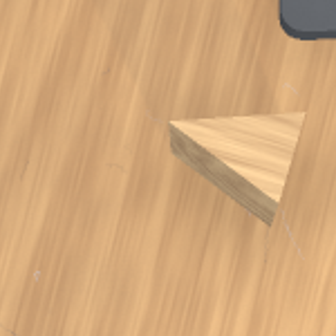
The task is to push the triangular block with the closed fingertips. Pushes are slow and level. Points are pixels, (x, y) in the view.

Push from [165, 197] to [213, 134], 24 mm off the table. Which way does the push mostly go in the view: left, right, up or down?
up

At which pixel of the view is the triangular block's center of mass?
[248, 161]

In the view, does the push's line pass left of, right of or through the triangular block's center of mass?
Left of it

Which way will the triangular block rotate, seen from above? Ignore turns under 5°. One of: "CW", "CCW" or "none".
CW
